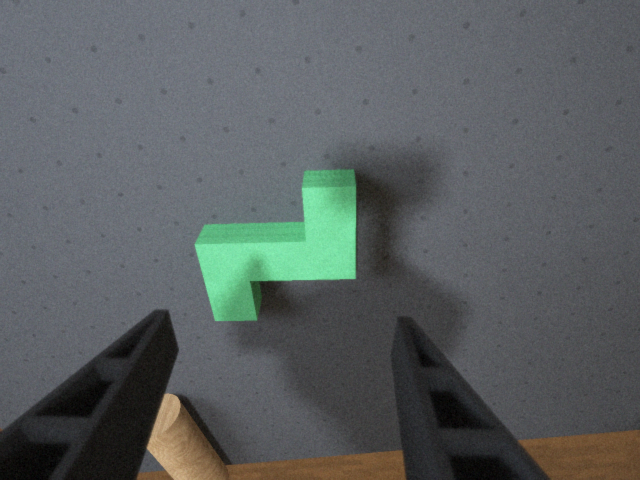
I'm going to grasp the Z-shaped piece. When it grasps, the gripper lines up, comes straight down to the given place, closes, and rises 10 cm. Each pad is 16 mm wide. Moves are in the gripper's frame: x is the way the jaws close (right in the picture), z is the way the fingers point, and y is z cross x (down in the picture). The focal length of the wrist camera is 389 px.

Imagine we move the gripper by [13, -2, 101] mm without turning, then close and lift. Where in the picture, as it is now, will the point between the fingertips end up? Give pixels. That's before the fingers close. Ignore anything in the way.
[330, 177]

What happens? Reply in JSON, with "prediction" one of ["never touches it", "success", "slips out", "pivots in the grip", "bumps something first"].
{"prediction": "success"}
